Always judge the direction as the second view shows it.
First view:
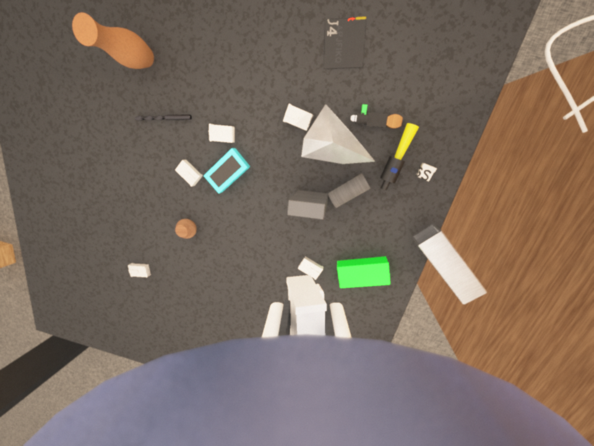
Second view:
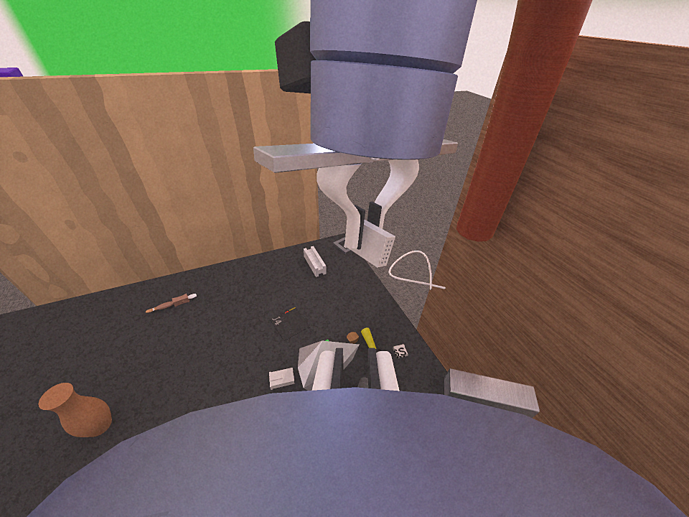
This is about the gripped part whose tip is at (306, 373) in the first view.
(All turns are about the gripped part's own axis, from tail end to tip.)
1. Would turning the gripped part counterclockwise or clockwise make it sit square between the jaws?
counterclockwise
